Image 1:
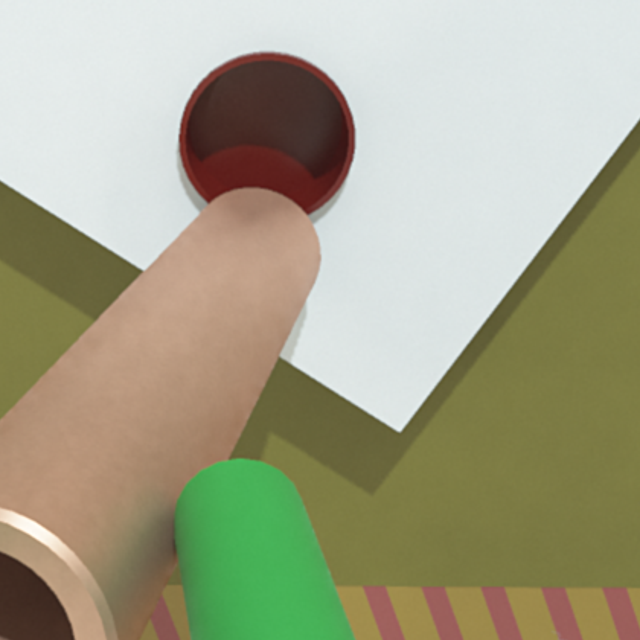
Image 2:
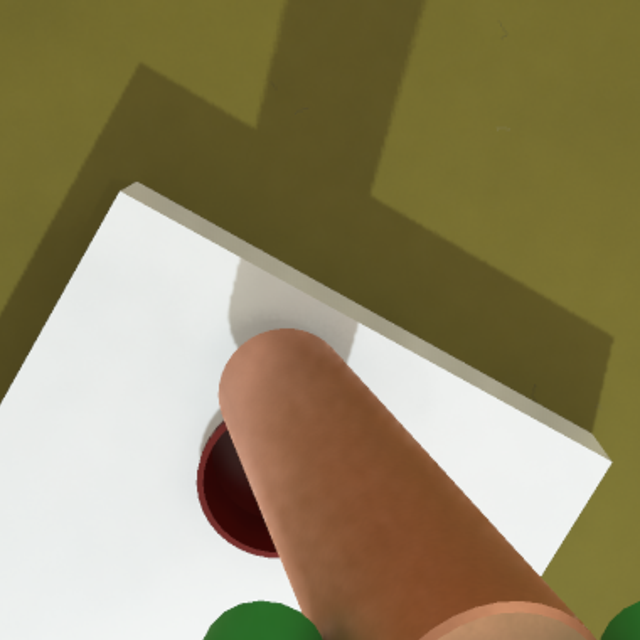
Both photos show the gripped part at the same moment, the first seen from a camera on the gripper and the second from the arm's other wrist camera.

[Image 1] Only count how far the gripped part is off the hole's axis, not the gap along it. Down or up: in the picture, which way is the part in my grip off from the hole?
down
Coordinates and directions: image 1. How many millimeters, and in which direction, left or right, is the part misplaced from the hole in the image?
1.6 mm, left
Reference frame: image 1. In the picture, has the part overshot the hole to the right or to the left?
It has overshot to the left.
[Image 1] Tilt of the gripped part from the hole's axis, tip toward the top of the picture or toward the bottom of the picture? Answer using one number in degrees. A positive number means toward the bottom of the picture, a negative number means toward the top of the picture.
-0.3
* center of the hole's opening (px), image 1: [266, 140]
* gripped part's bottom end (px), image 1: [254, 252]
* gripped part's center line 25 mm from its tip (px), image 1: [225, 293]
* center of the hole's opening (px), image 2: [280, 481]
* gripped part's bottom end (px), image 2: [283, 391]
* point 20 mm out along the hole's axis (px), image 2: [276, 519]
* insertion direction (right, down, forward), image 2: [-0.14, -0.20, 0.97]
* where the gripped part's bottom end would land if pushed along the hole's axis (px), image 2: [285, 383]
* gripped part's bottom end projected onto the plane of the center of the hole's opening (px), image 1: [254, 244]
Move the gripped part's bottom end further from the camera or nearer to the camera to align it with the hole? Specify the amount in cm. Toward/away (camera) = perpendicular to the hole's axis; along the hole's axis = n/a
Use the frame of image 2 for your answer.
further, 2.04 cm
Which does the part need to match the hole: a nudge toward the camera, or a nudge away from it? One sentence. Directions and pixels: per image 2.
It needs a nudge away from the camera.
